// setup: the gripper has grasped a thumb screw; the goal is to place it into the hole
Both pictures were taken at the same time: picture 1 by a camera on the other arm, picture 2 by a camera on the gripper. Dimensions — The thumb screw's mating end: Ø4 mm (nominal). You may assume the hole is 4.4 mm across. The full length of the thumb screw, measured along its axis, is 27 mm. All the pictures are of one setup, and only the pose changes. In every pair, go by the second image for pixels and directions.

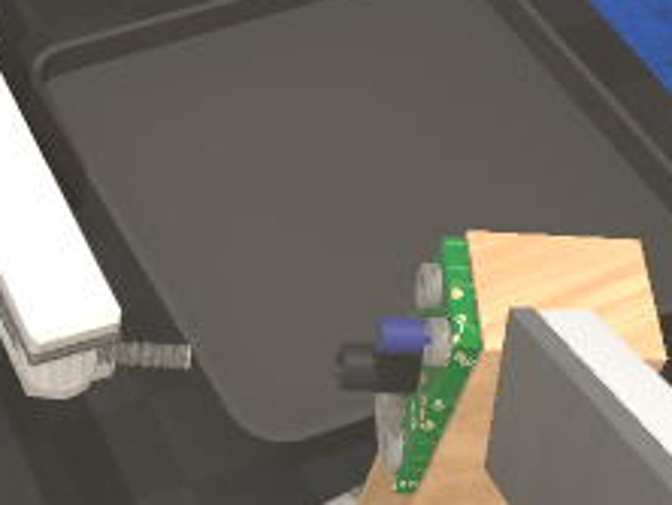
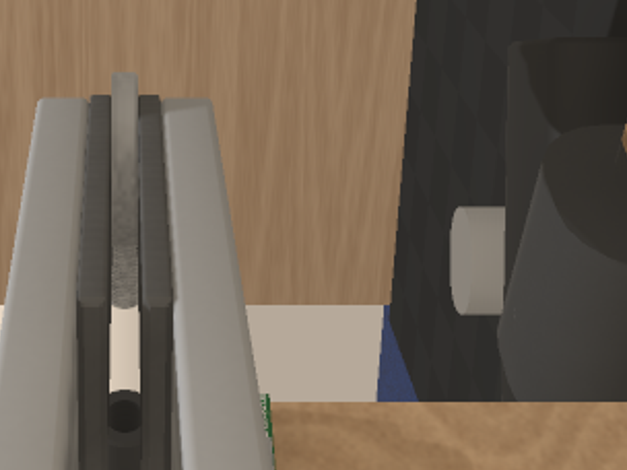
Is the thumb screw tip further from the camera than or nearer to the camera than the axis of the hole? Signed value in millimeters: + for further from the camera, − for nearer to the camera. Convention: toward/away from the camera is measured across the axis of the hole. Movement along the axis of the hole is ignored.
0.0
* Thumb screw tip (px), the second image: [124, 294]

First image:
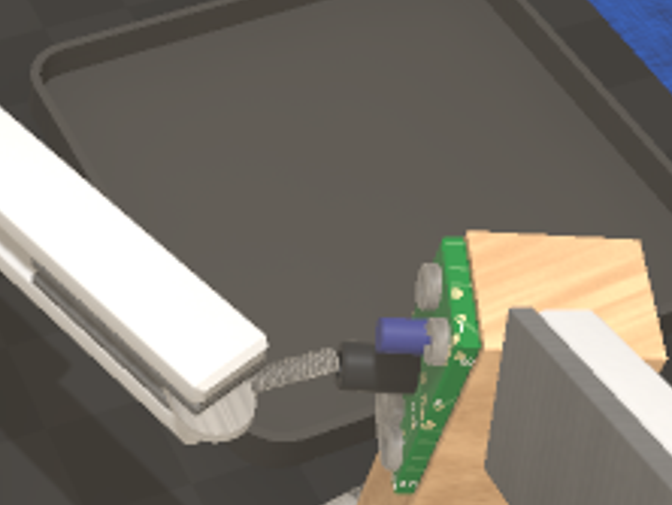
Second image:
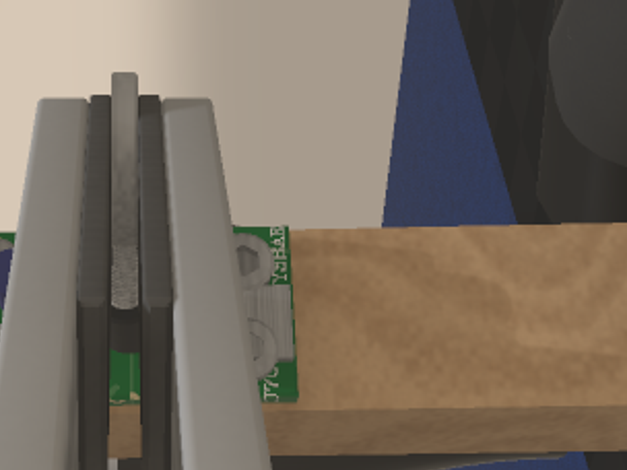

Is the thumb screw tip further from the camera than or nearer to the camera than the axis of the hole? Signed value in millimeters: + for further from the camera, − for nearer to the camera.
-1.0
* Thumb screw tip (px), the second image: [124, 294]

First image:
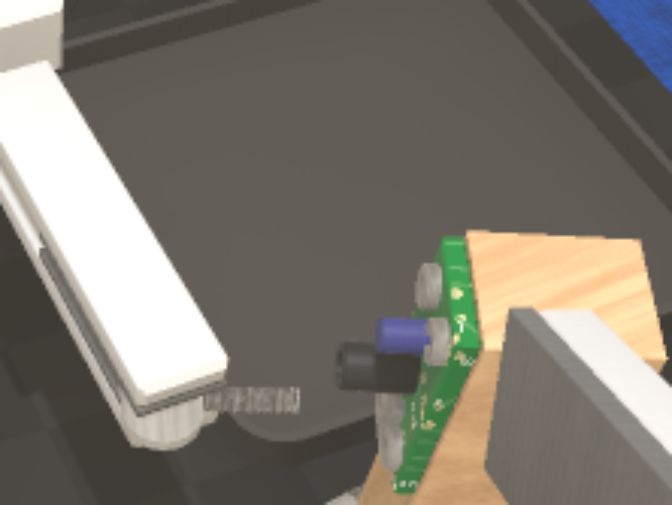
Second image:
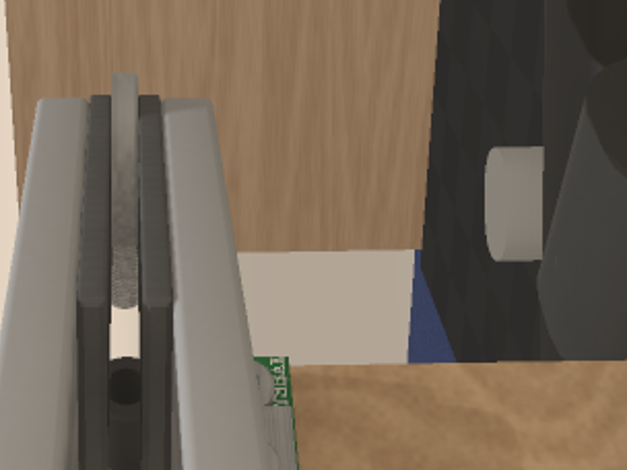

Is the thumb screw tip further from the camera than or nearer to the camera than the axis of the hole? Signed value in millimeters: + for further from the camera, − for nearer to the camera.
6.9
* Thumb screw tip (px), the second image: [124, 294]

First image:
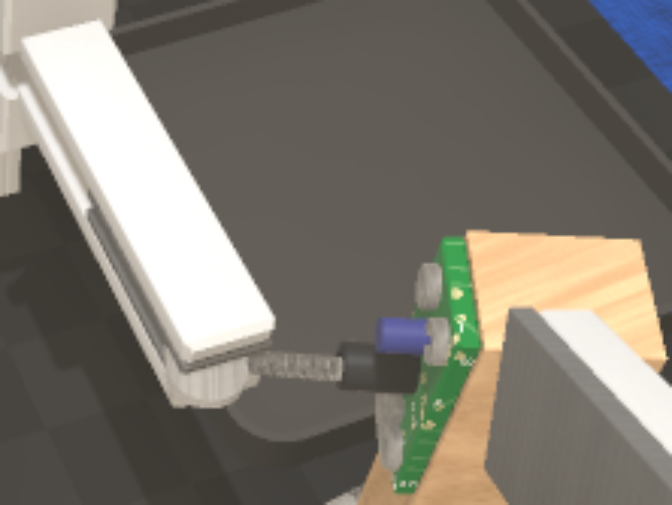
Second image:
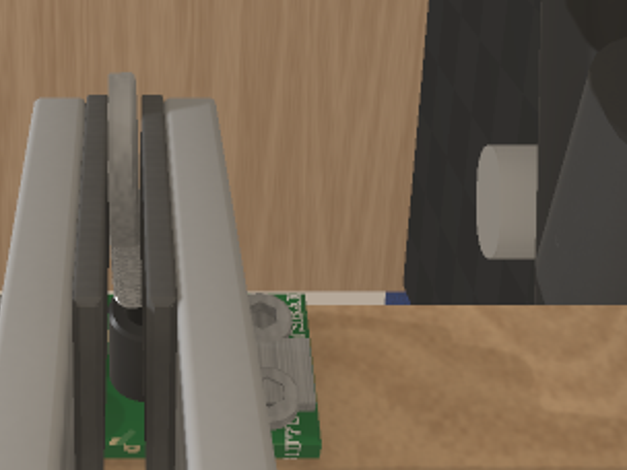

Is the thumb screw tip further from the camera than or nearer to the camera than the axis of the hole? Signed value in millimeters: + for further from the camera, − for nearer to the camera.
1.7
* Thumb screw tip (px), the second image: [132, 294]

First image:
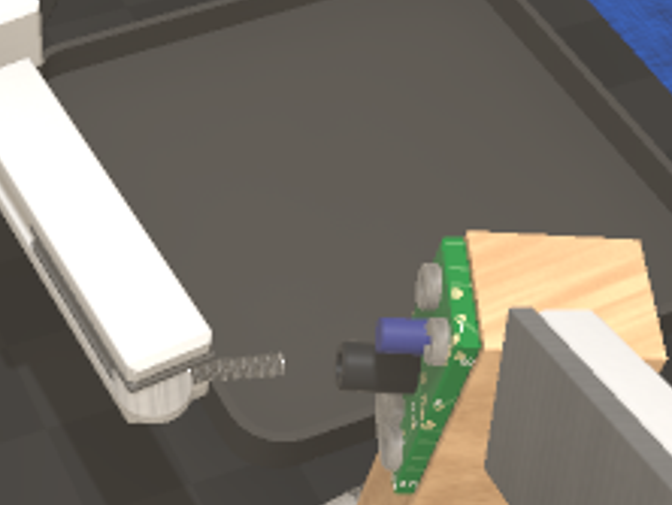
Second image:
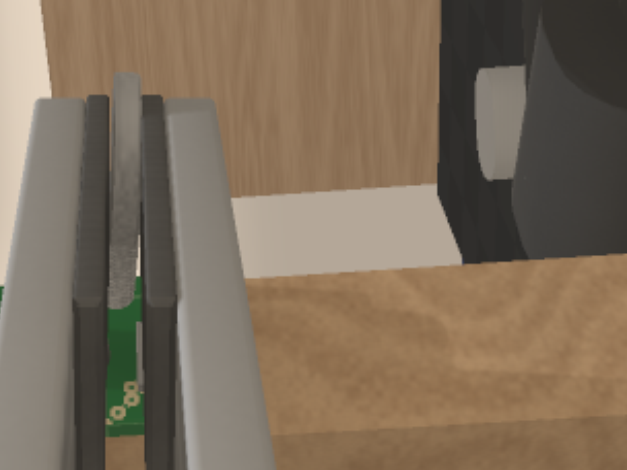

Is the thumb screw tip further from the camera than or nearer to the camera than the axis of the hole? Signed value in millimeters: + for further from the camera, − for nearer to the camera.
-5.2
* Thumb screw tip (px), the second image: [115, 294]

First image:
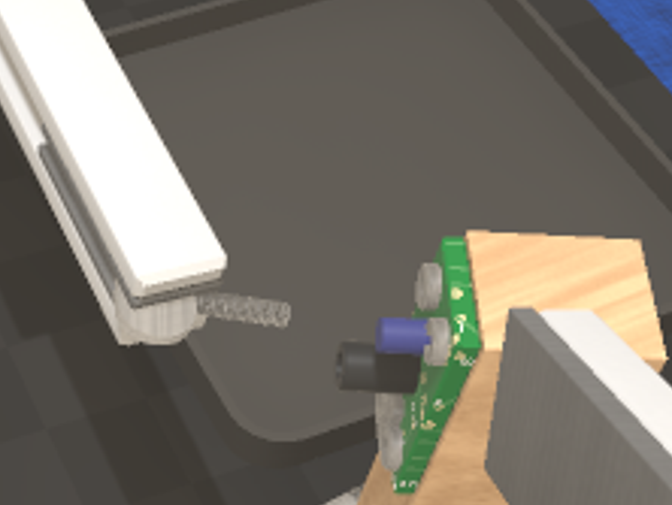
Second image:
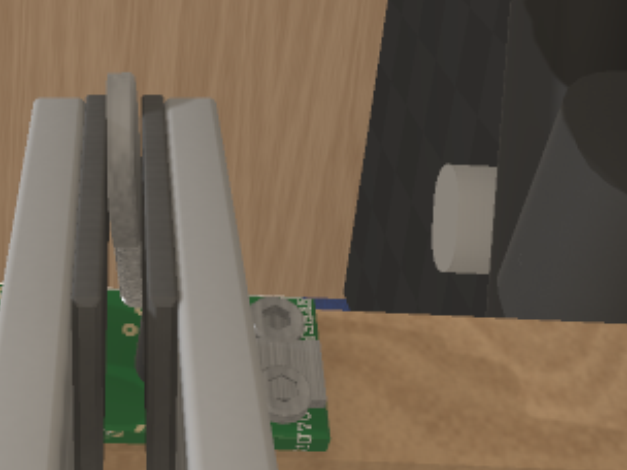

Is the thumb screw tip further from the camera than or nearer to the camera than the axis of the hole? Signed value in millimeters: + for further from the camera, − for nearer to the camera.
-5.9
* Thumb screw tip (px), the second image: [139, 293]
